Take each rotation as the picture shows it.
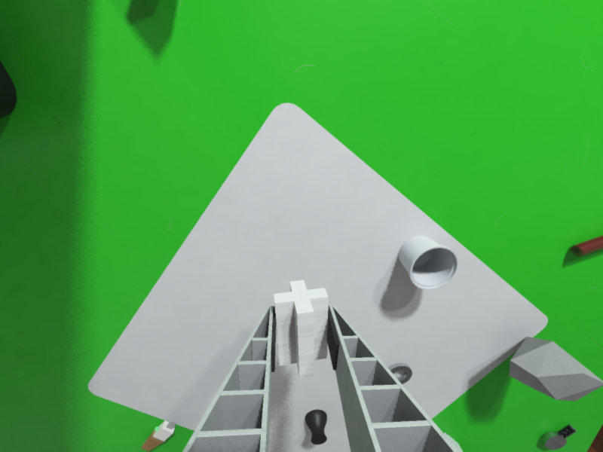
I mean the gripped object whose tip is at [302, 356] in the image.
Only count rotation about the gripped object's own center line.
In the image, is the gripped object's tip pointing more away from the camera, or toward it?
Away
